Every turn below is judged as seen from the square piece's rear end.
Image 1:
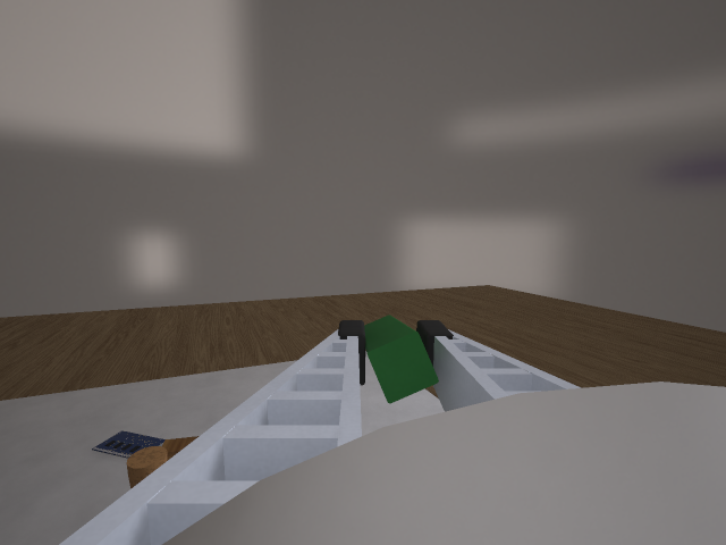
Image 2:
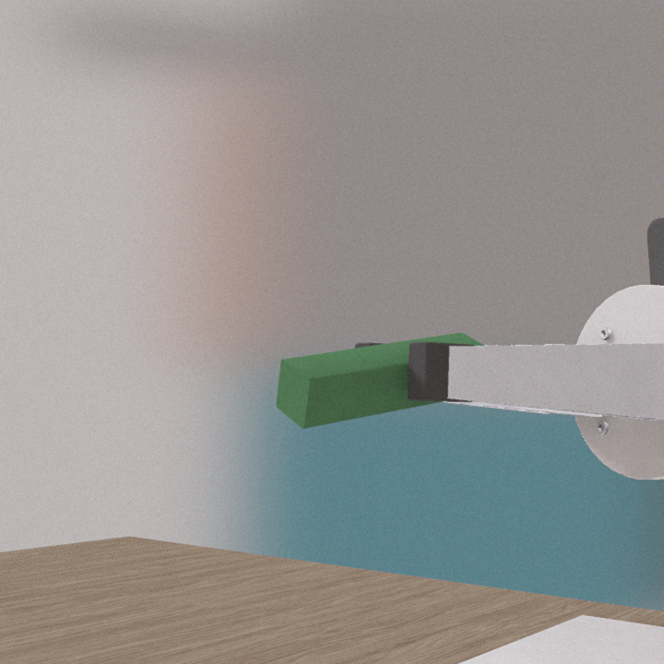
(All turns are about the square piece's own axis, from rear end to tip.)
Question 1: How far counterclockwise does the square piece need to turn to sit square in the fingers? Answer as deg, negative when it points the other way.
-23
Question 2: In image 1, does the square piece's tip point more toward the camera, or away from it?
away
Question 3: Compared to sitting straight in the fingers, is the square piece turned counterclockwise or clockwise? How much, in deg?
counterclockwise, 23°
